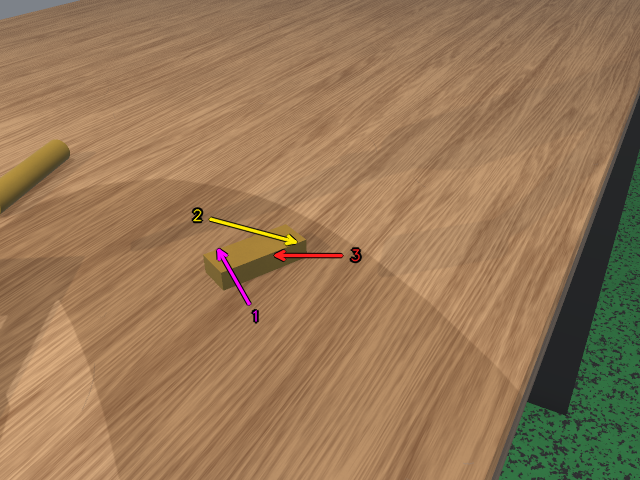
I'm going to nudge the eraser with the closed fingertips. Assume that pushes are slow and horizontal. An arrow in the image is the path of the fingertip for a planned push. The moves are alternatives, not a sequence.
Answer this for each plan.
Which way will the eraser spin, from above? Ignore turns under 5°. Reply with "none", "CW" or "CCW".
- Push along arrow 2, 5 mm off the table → CW
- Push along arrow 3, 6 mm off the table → CCW
